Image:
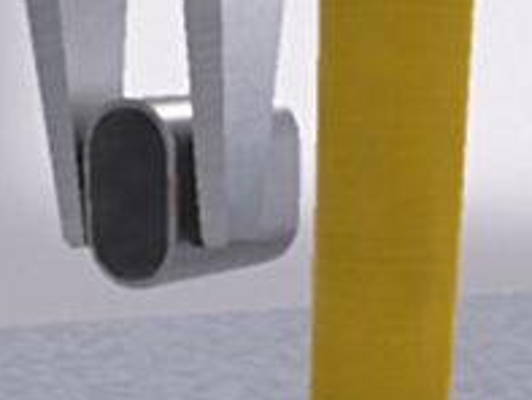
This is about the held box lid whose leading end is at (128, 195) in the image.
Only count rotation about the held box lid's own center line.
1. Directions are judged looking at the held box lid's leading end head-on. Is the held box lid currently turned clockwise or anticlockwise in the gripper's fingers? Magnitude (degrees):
5° clockwise
